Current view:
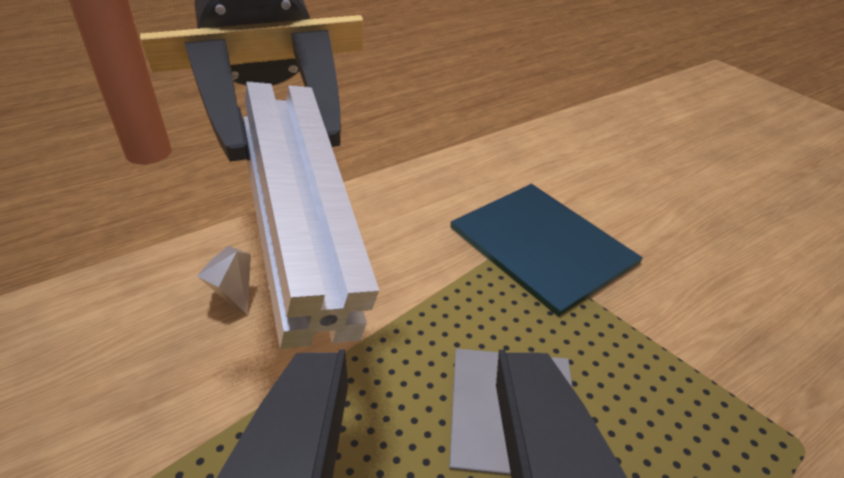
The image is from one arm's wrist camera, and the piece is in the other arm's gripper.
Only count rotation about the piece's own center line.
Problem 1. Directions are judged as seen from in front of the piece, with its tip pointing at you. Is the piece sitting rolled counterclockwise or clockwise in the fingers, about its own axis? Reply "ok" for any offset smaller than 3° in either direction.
clockwise
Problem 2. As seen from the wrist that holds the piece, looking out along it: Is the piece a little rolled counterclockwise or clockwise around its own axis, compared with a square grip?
counterclockwise
